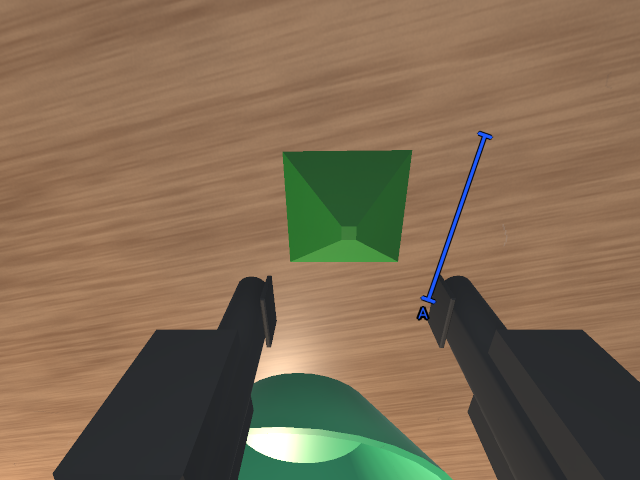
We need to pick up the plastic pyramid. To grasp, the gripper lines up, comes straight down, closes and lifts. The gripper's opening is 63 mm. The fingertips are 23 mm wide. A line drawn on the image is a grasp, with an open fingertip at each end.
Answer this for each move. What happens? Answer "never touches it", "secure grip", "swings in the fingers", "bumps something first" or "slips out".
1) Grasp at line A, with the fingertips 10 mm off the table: never touches it
